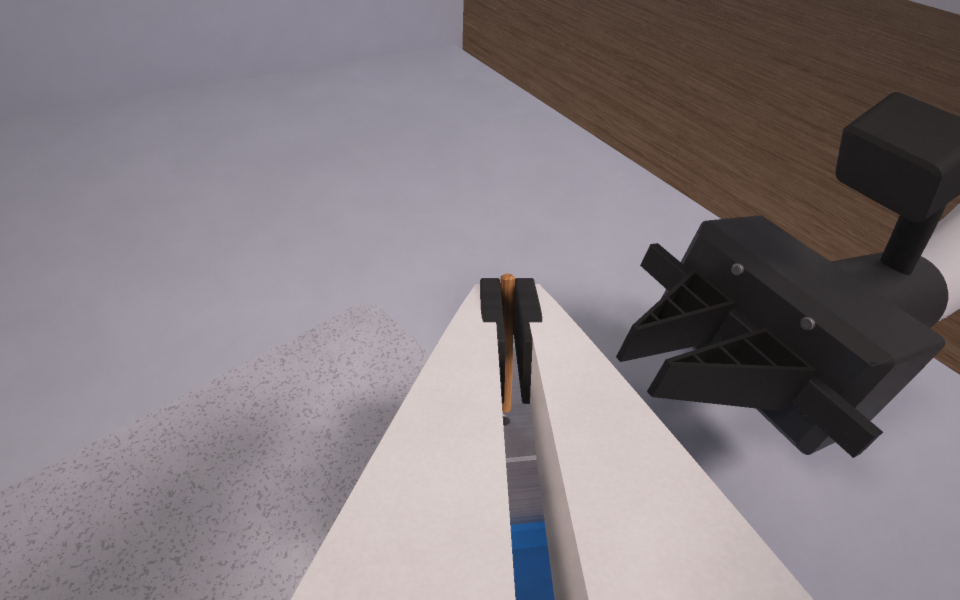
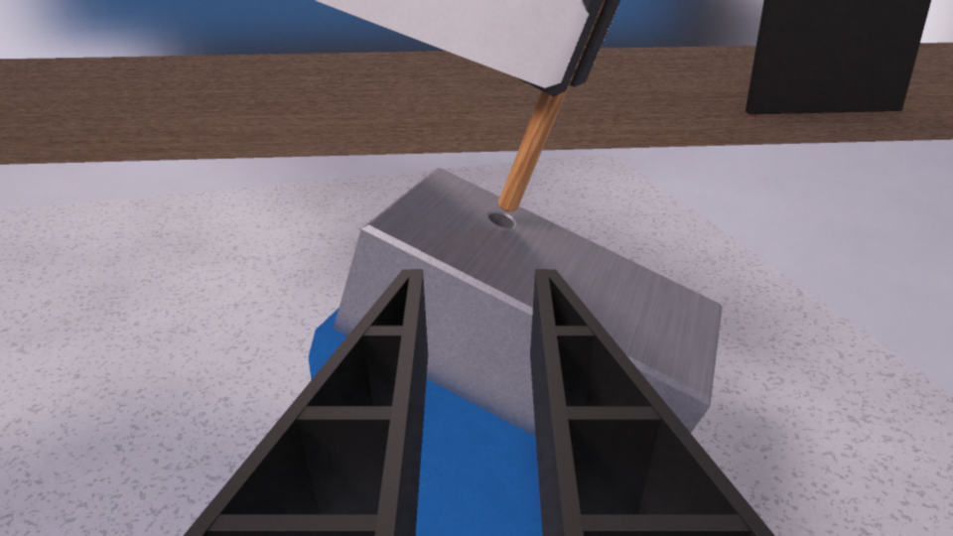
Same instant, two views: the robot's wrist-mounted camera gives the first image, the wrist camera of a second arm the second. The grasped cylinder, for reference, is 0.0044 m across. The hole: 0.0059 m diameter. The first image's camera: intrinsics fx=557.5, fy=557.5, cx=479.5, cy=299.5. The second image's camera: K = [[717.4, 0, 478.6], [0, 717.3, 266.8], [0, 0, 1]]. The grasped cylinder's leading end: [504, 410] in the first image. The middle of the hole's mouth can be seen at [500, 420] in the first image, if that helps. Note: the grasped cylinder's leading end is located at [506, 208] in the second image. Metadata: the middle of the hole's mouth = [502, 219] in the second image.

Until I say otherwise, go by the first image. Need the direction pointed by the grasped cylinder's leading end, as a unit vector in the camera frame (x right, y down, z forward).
[0.00, 0.92, 0.40]
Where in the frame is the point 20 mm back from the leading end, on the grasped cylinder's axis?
[505, 358]
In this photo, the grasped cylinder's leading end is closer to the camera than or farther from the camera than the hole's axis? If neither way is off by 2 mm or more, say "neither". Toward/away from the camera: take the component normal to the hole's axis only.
neither
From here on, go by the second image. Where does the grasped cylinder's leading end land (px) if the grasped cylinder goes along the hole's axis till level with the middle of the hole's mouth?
[501, 222]
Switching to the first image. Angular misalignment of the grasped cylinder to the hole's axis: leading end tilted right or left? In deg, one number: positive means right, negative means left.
0
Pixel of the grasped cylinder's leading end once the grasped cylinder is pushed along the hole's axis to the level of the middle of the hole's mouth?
[504, 419]
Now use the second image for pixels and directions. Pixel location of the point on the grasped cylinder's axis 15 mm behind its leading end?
[532, 145]
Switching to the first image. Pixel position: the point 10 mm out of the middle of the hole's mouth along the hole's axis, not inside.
[501, 395]
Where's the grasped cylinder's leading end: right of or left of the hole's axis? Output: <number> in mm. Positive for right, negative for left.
1
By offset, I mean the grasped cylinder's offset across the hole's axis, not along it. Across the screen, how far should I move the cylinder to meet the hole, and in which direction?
1 mm to the left
